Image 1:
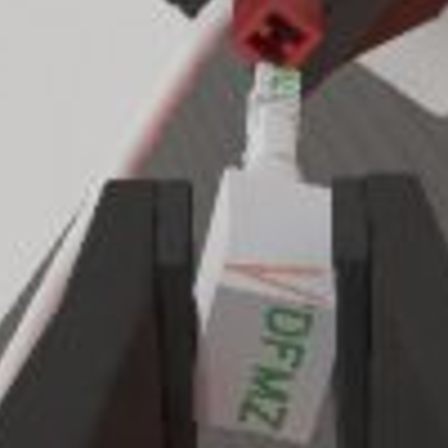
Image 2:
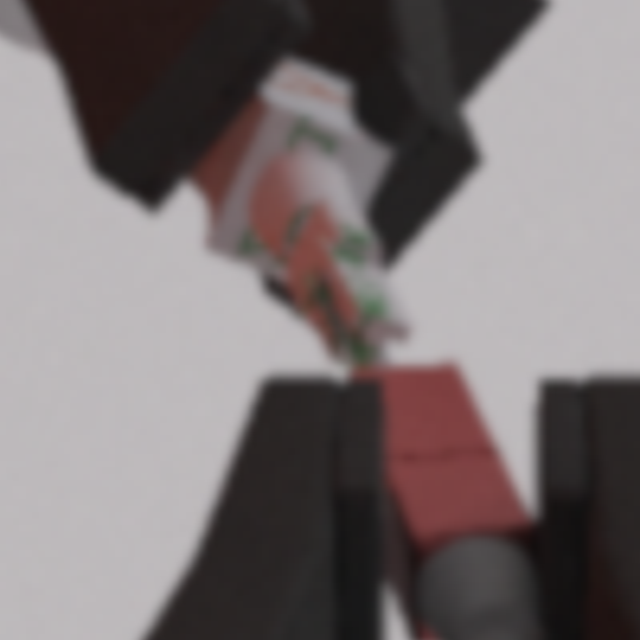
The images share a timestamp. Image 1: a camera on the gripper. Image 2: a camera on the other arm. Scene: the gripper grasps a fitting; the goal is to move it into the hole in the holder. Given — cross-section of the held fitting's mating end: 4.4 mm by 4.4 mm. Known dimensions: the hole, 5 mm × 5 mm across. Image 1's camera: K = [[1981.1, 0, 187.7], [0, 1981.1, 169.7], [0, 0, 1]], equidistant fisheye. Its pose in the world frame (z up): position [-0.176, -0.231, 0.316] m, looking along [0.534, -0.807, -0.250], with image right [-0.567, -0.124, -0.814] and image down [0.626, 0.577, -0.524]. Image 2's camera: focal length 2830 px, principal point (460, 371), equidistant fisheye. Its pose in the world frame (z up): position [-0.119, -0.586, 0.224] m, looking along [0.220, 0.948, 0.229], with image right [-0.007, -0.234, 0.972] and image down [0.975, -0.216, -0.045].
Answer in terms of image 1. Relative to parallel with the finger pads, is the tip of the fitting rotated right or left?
Right
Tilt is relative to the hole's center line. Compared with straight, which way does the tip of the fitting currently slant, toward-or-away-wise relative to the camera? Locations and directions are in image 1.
Toward the camera
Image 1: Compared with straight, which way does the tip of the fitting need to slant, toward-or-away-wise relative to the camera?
Away from the camera
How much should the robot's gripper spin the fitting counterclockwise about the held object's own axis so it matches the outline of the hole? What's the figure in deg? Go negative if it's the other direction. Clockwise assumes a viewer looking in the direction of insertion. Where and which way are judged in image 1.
-26
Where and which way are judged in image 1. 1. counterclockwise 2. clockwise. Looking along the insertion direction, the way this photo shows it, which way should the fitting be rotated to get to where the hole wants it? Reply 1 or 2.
2
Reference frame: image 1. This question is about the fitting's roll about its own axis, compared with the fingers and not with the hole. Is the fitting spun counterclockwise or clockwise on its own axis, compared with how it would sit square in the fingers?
Clockwise
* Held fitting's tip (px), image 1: (274, 84)
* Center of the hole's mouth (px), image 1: (276, 39)
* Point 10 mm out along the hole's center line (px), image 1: (275, 75)
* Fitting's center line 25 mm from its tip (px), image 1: (269, 202)
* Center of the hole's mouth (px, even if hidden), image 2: (403, 419)
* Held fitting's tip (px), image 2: (373, 345)
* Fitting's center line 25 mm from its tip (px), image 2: (313, 230)
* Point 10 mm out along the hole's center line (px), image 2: (378, 358)
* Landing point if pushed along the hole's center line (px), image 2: (404, 420)
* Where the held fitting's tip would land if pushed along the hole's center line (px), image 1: (275, 40)
